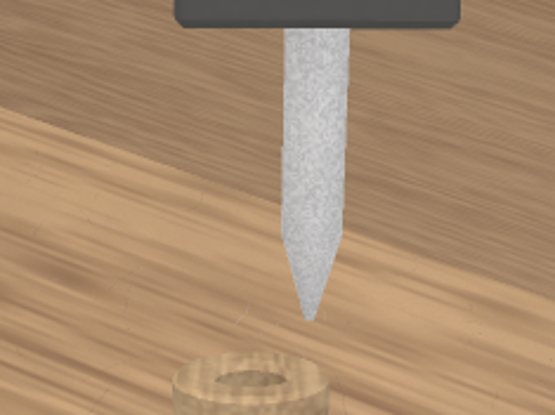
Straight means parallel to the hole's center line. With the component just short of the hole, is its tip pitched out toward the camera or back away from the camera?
Back away from the camera
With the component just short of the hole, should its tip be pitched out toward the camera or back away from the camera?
Out toward the camera
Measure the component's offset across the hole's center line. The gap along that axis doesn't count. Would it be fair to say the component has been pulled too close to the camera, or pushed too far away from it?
pushed
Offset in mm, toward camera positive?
-8 mm
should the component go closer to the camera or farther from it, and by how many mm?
closer to the camera, 8 mm
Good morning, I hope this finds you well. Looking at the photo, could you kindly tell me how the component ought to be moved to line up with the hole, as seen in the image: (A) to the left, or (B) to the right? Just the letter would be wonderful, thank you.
A
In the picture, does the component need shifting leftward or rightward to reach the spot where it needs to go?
It needs shifting leftward.
